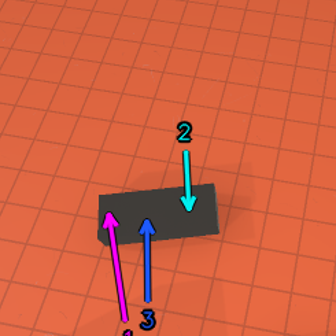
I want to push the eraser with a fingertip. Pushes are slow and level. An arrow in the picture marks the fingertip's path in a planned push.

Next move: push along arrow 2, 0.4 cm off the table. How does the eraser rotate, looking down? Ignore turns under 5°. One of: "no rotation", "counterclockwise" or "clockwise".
clockwise
